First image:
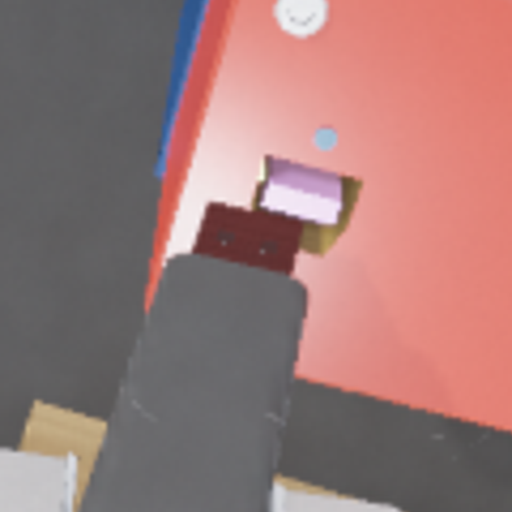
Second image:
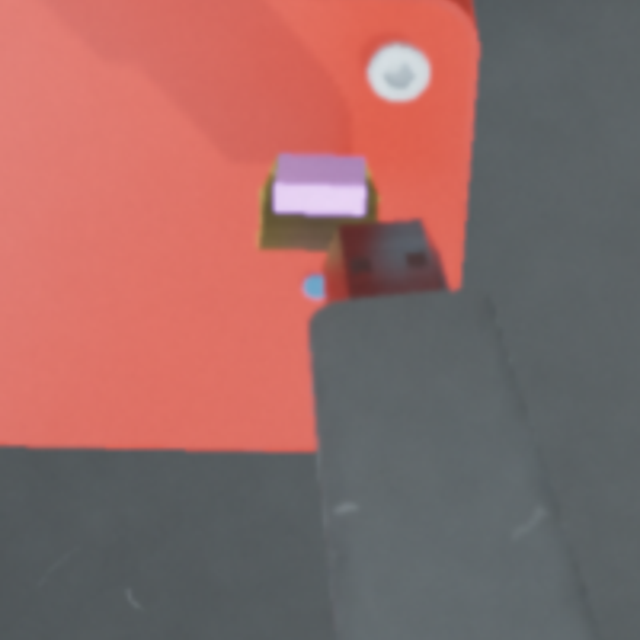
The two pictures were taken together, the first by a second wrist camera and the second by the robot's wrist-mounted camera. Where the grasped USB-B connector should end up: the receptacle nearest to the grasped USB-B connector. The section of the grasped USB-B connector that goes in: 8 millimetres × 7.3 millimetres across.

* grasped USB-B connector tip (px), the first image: (248, 248)
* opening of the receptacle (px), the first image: (301, 208)
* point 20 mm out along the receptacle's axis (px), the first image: (302, 327)
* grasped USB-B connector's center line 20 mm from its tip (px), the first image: (212, 378)
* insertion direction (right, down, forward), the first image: [0.05, -0.55, 0.84]
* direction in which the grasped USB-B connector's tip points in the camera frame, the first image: [0.15, -0.54, 0.83]
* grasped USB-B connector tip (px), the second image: (381, 267)
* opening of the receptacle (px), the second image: (319, 204)
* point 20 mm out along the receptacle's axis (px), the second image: (308, 365)
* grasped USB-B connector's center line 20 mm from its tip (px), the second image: (419, 447)
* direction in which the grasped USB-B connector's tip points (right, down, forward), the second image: [-0.16, -0.40, 0.90]
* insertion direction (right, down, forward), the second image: [-0.06, -0.42, 0.90]
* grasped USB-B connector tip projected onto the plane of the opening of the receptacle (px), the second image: (381, 202)
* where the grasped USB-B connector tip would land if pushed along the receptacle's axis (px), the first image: (250, 199)
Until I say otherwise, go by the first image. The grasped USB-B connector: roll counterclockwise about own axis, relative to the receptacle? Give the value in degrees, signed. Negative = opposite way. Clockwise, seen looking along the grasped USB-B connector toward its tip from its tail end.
5
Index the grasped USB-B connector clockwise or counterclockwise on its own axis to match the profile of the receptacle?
clockwise
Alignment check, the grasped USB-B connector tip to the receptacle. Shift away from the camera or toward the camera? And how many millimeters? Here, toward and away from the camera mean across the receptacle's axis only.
away, 1 mm
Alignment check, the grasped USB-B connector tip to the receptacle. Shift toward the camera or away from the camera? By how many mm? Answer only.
away, 1 mm
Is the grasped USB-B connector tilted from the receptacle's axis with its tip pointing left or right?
right
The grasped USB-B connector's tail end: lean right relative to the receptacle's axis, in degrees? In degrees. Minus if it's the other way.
-6
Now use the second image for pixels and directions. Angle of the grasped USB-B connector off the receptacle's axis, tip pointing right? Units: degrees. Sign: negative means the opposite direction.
-6
